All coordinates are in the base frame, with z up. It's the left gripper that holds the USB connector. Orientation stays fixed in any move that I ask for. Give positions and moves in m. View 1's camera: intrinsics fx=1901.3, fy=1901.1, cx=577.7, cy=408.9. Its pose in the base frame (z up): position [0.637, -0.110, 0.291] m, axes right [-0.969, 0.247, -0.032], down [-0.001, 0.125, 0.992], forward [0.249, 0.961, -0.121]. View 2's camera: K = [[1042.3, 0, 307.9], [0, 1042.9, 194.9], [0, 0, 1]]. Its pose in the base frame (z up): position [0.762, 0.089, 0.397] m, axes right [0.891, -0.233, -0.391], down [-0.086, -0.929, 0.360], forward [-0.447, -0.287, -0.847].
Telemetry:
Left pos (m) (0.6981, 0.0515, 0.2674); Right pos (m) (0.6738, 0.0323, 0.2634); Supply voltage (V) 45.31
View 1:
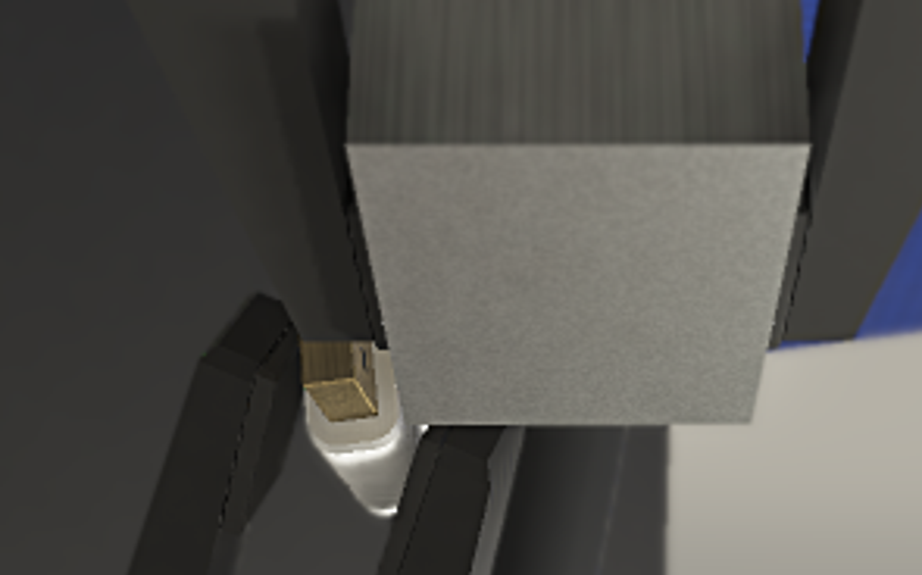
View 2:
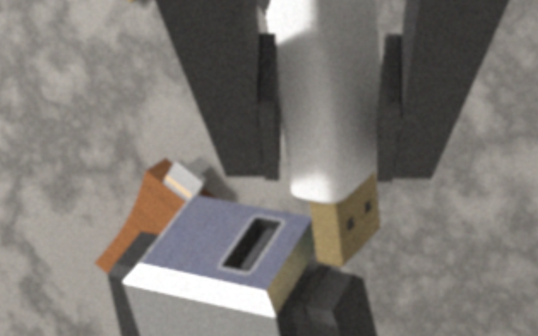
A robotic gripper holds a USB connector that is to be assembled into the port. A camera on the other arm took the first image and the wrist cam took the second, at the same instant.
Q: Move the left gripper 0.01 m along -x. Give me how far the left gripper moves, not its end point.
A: (-0.0100, 0.0000, 0.0000)
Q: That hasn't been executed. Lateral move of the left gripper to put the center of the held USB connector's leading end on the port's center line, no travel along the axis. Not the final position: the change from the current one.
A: (-0.0164, 0.0040, 0.0000)
